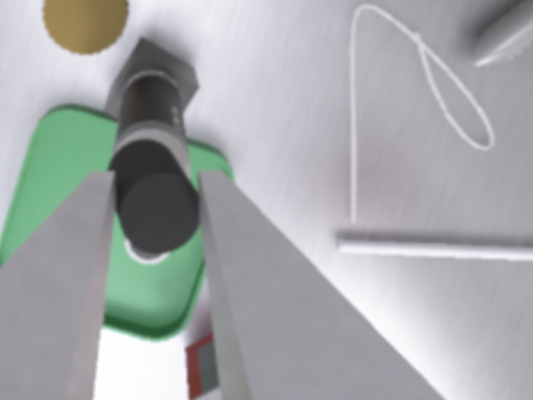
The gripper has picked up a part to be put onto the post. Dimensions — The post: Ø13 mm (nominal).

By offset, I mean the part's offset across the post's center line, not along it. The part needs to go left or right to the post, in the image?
Right

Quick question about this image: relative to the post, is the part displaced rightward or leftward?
It's displaced leftward.

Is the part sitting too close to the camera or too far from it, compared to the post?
Too close

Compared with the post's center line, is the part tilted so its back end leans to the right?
Yes

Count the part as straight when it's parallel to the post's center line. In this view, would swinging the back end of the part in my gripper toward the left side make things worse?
No

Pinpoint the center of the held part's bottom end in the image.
(142, 173)

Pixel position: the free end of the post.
(149, 241)

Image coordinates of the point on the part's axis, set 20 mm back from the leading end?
(158, 207)

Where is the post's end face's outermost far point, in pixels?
(148, 264)

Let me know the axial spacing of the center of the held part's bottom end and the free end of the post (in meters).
0.0122 m

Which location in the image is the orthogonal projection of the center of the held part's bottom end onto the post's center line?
(148, 265)

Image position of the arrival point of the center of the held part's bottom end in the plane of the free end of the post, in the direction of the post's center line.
(143, 155)

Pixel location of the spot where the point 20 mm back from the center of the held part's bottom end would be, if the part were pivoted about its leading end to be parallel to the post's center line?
(140, 210)

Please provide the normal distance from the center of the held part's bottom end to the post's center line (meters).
0.0238 m
